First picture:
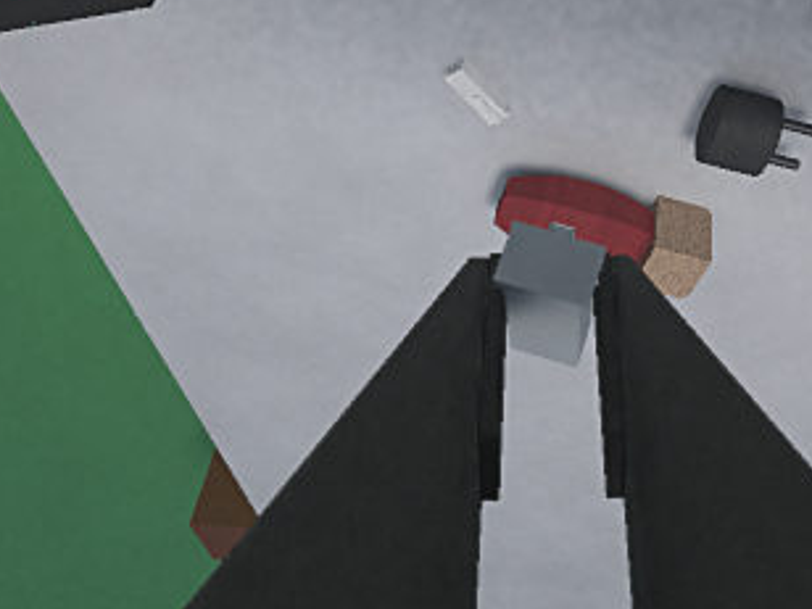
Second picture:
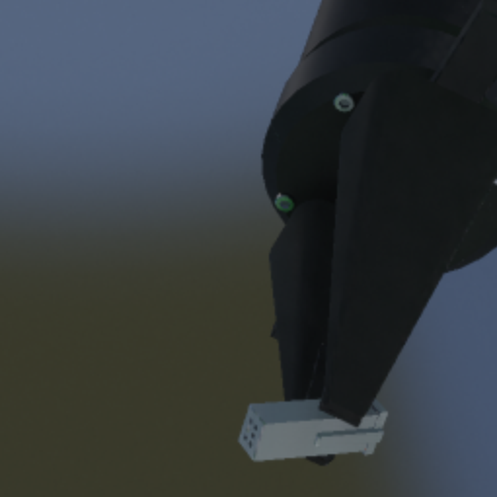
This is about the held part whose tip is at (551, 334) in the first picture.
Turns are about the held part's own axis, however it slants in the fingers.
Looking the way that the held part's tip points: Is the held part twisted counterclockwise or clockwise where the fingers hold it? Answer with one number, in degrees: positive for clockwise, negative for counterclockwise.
18
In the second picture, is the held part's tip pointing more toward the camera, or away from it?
toward
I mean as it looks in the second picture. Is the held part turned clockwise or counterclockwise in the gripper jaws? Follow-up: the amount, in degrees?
counterclockwise, 18°
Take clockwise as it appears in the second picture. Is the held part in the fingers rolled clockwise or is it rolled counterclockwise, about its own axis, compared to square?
counterclockwise
